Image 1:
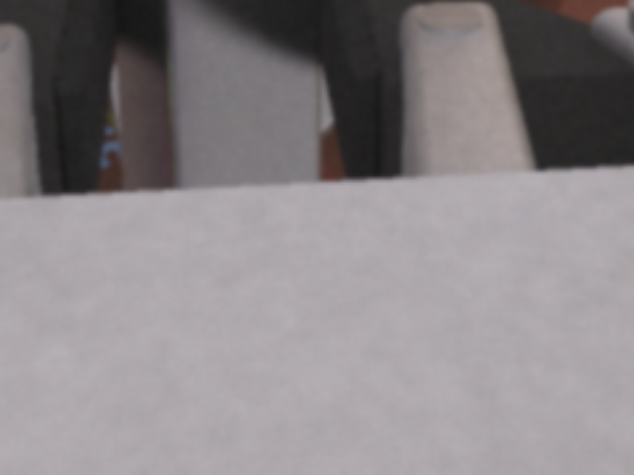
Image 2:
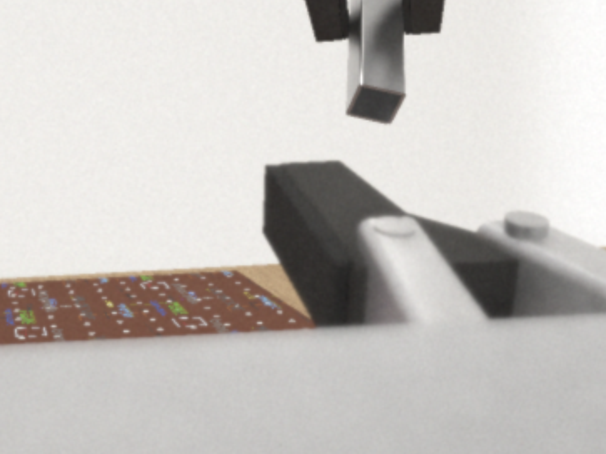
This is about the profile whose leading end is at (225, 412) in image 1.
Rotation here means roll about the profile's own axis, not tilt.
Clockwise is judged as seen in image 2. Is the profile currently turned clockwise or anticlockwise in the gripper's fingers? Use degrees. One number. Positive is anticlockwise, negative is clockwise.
-21
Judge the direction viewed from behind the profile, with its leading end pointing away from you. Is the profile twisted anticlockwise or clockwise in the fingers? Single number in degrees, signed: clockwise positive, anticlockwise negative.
-21
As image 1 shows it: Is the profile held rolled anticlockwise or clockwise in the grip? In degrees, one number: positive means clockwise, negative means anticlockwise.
-21
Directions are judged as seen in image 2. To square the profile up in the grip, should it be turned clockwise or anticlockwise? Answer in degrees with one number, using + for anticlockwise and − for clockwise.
21
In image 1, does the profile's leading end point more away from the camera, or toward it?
Away
